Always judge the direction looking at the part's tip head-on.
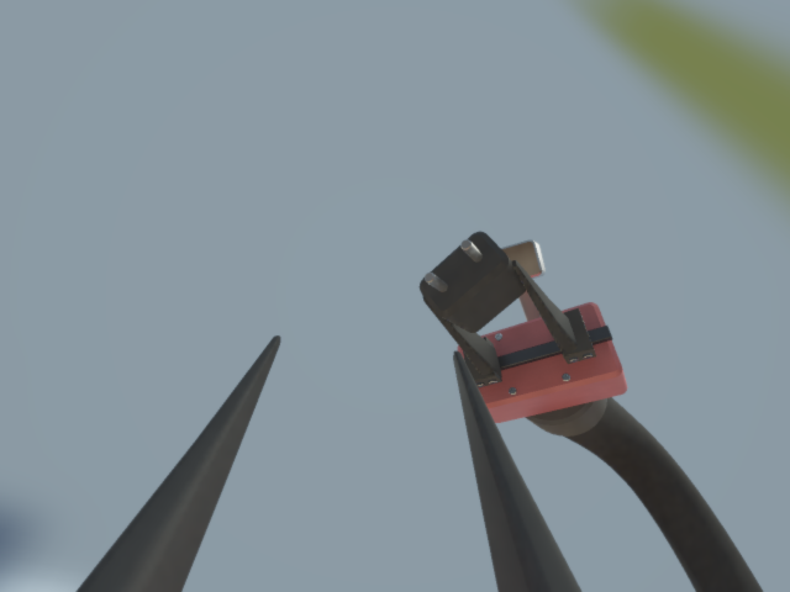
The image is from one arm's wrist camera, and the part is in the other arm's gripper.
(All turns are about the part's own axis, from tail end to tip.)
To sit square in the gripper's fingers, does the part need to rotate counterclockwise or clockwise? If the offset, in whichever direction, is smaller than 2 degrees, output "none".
Clockwise
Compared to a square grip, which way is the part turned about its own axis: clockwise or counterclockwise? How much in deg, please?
Counterclockwise, 22.9 degrees
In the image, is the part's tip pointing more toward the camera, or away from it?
Toward
